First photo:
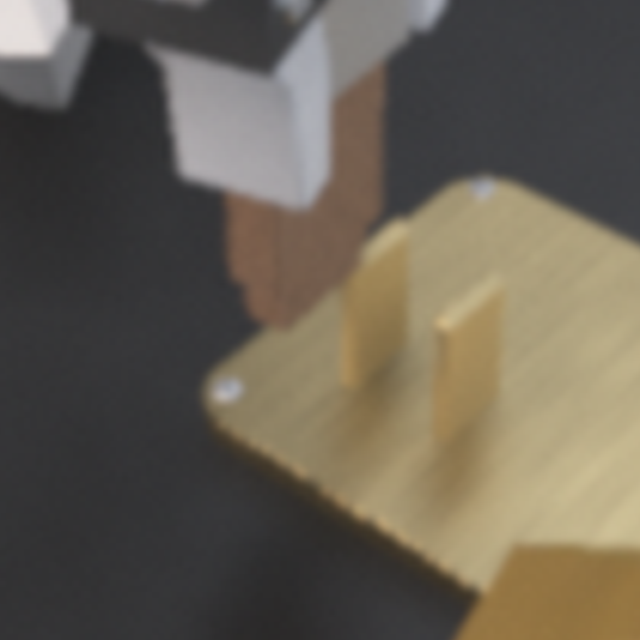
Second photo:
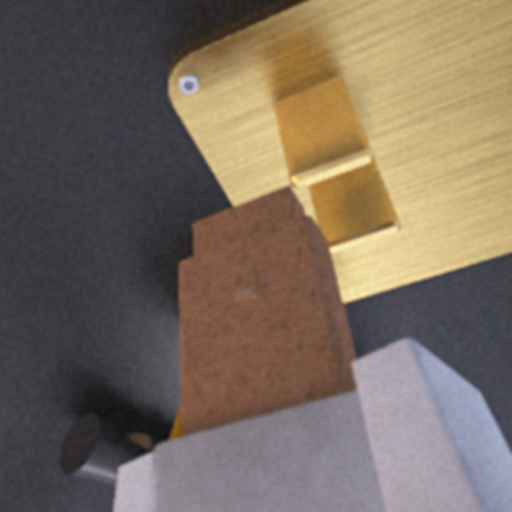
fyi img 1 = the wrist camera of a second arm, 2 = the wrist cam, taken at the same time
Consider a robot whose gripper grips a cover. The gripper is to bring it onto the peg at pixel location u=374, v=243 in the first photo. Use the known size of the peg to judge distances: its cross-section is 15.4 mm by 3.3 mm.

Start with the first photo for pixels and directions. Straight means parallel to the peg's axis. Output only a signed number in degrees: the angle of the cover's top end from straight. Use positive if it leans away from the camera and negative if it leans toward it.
-2.7
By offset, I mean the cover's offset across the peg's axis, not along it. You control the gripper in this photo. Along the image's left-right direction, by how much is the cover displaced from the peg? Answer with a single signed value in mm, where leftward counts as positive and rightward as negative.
+10.5 mm
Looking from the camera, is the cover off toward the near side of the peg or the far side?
Near side
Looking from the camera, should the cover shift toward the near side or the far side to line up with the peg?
Far side
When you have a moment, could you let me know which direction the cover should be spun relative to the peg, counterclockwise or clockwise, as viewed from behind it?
Clockwise
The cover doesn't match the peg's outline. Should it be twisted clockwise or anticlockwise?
clockwise
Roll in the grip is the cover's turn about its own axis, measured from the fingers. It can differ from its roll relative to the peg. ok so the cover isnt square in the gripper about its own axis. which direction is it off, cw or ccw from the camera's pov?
cw
